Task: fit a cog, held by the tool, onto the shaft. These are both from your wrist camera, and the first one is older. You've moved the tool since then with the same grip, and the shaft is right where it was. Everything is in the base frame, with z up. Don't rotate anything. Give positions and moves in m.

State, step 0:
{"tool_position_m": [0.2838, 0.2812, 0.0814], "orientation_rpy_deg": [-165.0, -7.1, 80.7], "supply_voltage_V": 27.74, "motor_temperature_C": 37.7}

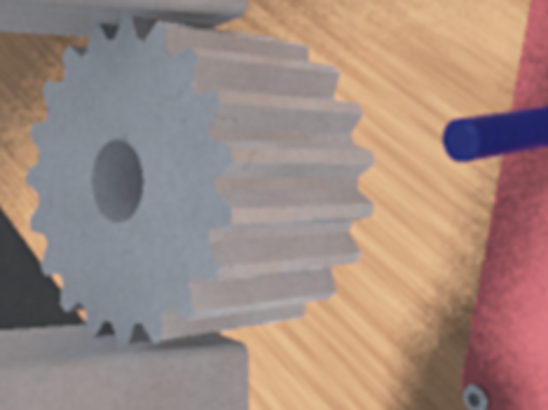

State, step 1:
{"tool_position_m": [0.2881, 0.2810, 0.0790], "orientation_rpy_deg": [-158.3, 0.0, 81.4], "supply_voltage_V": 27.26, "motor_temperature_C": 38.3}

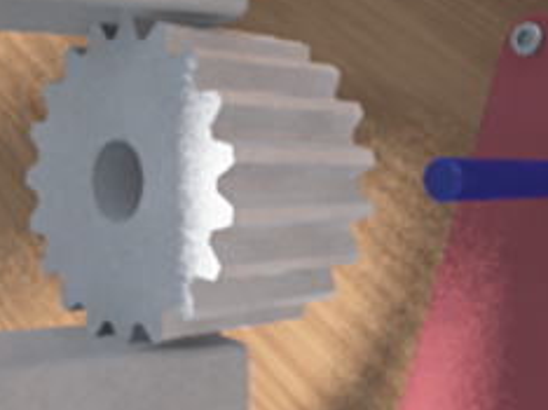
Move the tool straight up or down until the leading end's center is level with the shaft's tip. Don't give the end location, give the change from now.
[0.0000, 0.0000, -0.0364]
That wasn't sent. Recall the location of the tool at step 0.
[0.2838, 0.2812, 0.0814]
